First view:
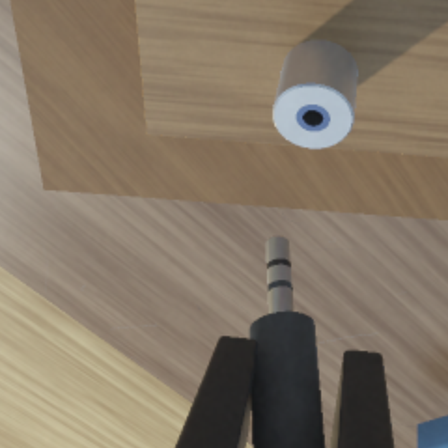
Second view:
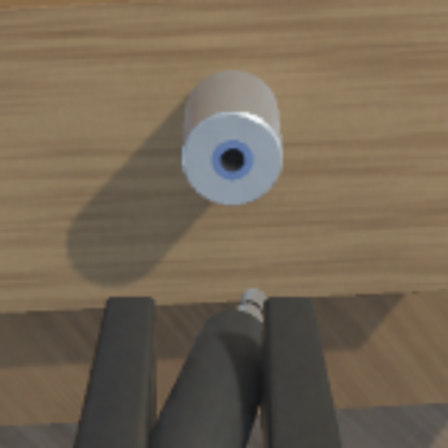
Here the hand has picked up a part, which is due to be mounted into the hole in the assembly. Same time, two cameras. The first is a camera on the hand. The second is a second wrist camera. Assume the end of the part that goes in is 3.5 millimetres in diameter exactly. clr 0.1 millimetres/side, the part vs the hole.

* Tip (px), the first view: [277, 240]
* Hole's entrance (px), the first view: [313, 118]
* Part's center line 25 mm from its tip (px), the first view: [286, 407]
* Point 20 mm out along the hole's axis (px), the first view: [301, 192]
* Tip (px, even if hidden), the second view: [254, 301]
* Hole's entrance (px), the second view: [232, 160]
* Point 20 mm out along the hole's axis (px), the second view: [234, 233]
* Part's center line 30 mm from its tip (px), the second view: [207, 419]
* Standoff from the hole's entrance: 32.7 mm
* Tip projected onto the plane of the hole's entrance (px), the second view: [248, 170]
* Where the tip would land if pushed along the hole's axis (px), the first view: [300, 109]
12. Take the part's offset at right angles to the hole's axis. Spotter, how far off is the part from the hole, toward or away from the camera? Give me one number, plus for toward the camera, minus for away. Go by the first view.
+1.6 mm
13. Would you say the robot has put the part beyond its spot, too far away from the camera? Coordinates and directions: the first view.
No
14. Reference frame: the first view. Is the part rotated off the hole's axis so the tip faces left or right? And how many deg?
Left, 11°
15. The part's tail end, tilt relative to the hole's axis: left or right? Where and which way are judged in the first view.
Right
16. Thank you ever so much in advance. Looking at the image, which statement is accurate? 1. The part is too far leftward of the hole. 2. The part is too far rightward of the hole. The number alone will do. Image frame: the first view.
1
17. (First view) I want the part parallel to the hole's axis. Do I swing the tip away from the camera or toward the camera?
Away
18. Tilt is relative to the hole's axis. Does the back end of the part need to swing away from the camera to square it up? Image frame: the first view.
No
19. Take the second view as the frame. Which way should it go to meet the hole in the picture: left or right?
Left
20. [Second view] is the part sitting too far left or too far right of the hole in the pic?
too far right
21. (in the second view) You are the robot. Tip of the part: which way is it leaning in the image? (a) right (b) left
a
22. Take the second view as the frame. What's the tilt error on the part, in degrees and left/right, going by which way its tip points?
10° right
